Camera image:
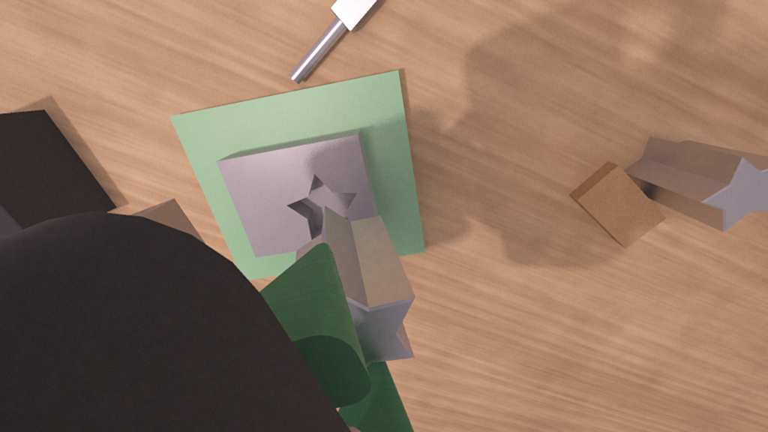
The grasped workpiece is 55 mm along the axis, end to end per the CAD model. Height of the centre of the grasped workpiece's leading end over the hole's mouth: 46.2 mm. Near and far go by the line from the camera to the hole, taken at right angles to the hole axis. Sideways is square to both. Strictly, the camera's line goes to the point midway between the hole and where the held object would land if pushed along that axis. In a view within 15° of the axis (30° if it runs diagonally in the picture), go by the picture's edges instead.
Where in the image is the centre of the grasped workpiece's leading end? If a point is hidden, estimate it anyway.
(344, 243)
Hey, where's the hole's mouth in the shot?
(324, 210)
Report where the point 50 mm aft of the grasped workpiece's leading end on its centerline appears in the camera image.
(357, 326)
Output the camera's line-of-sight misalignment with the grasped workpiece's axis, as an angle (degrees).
30.5°
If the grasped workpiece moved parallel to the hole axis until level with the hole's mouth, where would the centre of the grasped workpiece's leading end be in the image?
(353, 204)
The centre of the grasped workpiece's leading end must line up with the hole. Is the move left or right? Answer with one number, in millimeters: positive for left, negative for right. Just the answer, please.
14.8
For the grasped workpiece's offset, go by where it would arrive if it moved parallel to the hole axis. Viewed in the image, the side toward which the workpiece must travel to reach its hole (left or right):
Left
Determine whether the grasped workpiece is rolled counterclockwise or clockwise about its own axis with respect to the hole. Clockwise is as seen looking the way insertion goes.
Counterclockwise
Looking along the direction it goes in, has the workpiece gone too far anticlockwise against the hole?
Yes
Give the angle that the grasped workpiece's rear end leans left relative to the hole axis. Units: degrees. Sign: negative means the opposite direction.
-10.8
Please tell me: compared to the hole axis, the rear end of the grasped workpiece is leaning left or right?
Right
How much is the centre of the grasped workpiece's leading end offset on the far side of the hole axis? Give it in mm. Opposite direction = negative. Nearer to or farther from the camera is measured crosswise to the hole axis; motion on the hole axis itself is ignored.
-9.3
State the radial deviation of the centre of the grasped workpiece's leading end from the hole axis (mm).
17.5 mm
